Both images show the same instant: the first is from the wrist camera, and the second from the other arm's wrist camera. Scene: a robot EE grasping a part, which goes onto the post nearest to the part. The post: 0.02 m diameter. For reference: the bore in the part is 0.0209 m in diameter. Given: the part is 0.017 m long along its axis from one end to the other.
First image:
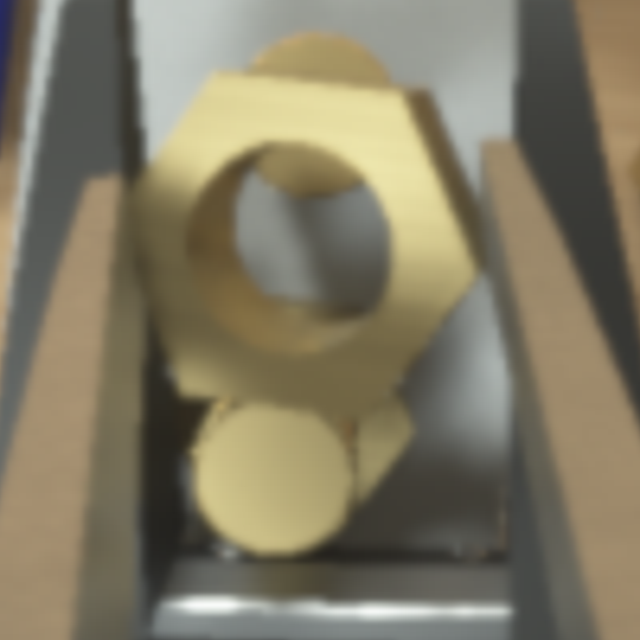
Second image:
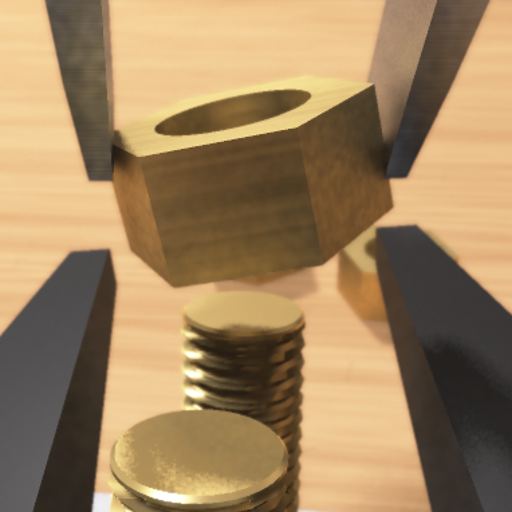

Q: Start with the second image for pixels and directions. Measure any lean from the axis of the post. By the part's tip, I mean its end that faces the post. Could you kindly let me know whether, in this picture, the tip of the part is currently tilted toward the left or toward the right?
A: The tip is tilted toward the right.

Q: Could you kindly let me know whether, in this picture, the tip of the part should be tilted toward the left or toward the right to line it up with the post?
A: The tip should be tilted toward the left.

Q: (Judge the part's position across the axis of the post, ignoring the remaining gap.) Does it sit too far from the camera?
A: No.

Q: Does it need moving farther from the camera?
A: Yes.

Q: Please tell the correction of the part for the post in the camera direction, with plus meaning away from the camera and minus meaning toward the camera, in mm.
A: +12.1 mm

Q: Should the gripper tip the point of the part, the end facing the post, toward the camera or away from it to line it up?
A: Toward the camera

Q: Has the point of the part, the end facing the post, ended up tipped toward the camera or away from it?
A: Away from it

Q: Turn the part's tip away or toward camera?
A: toward

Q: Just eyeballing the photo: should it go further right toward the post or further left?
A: It should go further left.
